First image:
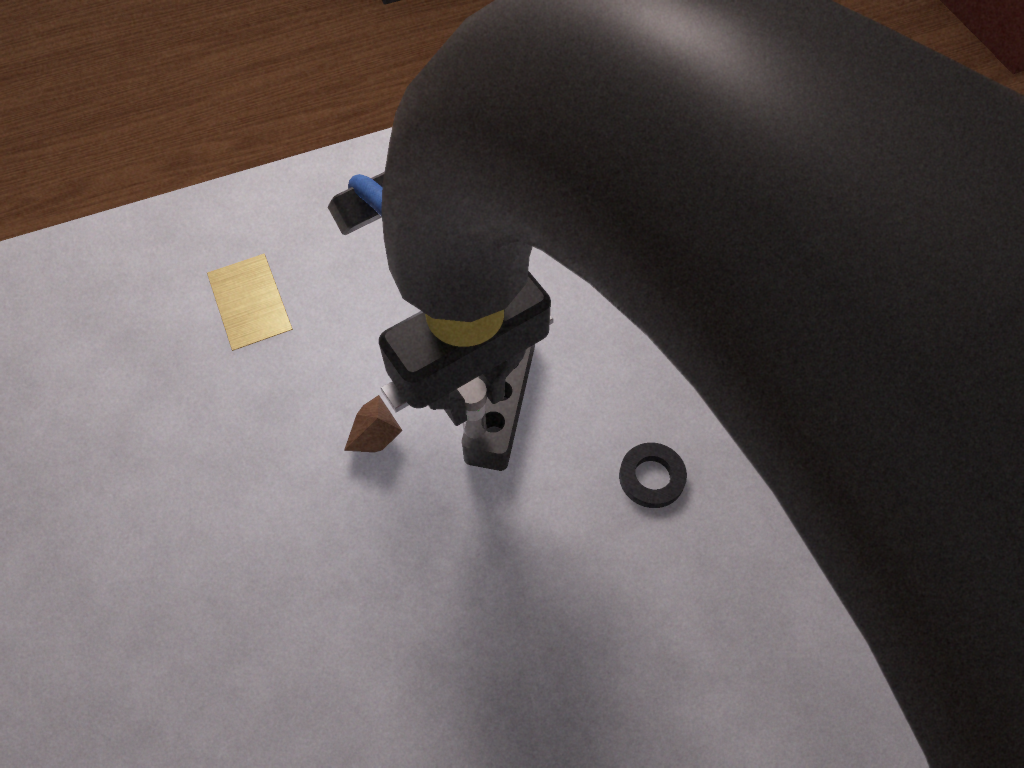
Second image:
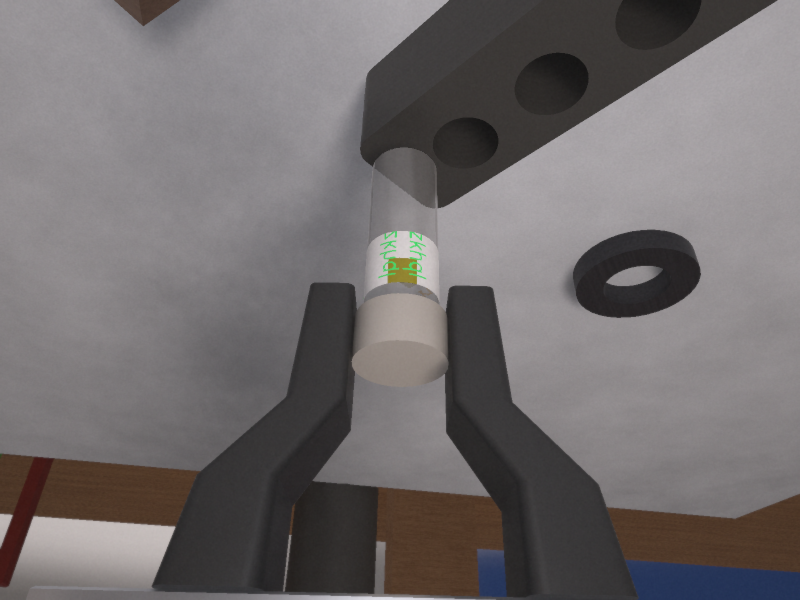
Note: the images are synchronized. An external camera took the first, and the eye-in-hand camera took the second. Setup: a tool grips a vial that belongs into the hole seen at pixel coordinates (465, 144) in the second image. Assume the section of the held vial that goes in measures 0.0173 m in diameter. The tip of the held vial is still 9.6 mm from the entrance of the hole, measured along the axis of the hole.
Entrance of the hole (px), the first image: [493, 421]
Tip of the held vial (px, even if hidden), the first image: [474, 428]
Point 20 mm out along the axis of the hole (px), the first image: [492, 409]
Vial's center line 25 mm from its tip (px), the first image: [473, 413]
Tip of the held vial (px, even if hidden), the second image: [404, 169]
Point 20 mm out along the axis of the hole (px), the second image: [468, 196]
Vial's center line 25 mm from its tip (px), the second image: [402, 241]
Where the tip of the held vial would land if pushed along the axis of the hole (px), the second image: [405, 145]
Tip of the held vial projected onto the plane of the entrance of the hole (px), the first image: [475, 434]

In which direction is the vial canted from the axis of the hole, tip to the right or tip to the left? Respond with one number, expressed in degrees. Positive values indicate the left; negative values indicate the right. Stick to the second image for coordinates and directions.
0

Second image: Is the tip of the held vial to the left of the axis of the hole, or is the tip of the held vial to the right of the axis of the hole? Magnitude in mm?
Left, 16.8 mm

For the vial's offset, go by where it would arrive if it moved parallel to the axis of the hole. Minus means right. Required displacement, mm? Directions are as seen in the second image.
-16.8 mm

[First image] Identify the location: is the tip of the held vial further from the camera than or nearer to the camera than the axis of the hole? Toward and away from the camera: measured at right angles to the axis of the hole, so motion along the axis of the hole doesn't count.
Nearer

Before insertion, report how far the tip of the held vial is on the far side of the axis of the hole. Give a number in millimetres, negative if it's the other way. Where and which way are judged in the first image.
-9.1
